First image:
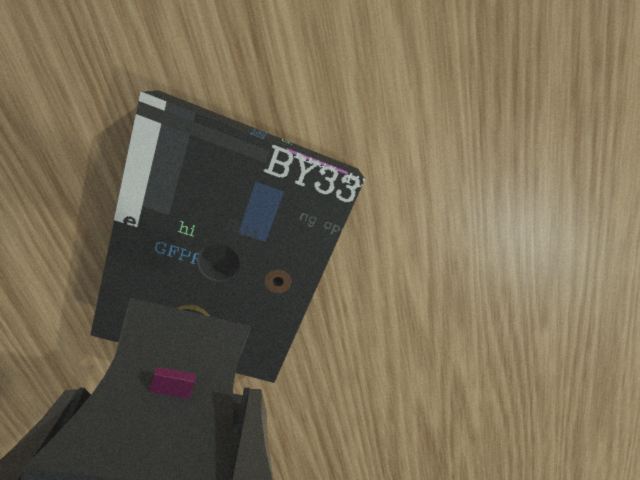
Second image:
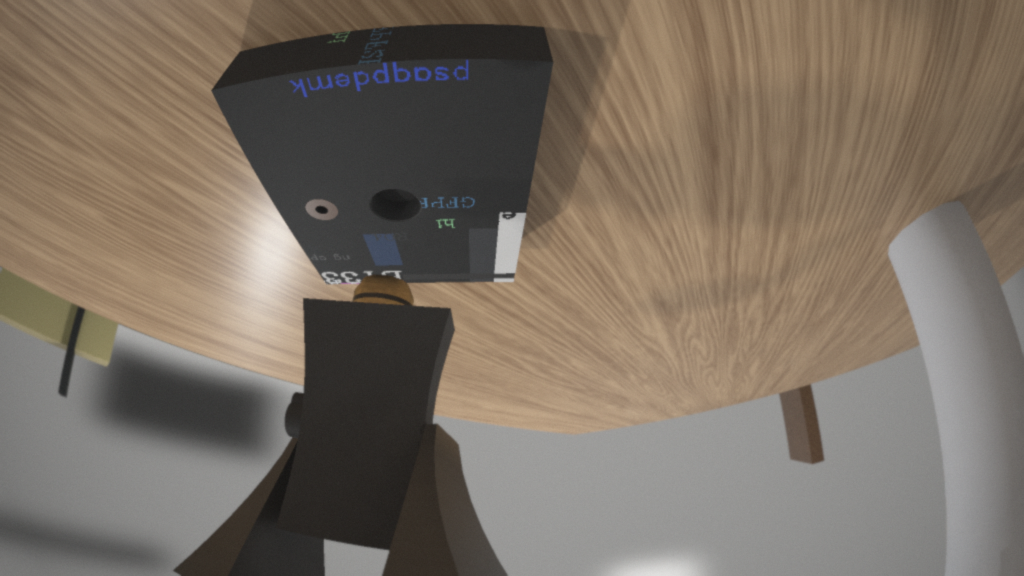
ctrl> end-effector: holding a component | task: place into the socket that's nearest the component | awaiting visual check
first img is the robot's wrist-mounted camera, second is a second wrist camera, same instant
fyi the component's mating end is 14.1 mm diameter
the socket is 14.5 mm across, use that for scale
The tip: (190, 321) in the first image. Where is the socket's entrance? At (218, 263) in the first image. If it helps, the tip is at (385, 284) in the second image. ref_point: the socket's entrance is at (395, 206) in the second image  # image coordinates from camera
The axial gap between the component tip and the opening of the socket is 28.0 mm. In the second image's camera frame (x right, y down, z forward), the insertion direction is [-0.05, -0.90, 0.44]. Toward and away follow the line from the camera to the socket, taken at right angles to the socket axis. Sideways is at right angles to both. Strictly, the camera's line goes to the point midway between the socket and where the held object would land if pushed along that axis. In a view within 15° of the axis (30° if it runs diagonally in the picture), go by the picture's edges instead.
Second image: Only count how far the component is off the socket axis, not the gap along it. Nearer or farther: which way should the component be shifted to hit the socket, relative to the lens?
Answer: Farther

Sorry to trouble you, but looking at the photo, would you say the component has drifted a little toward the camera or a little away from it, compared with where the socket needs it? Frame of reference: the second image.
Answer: toward

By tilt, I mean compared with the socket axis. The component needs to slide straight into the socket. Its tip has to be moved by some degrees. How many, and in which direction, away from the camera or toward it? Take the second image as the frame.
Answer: 4.8 degrees, away from the camera.

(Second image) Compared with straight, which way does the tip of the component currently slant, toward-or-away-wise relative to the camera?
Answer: Toward the camera
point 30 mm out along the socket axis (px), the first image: (199, 309)
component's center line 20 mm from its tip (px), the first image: (177, 365)
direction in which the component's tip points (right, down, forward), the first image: [-0.15, -0.35, 0.92]
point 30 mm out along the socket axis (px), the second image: (384, 303)
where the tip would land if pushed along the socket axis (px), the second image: (397, 191)
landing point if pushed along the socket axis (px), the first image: (210, 276)
